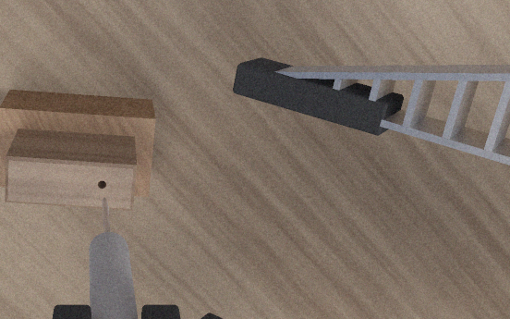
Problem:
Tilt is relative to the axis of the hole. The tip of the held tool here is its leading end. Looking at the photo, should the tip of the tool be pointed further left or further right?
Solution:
It should be pointed further right.
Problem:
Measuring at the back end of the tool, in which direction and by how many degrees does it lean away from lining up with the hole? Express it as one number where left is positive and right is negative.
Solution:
-2.4°
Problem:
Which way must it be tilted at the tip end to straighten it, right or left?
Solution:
right
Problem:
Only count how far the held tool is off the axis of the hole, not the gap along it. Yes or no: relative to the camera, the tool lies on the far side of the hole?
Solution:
Yes
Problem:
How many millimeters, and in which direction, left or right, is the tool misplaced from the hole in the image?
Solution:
1 mm, right
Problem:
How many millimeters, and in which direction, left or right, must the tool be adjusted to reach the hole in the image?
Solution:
1 mm, left
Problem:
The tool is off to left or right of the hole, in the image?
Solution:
Right
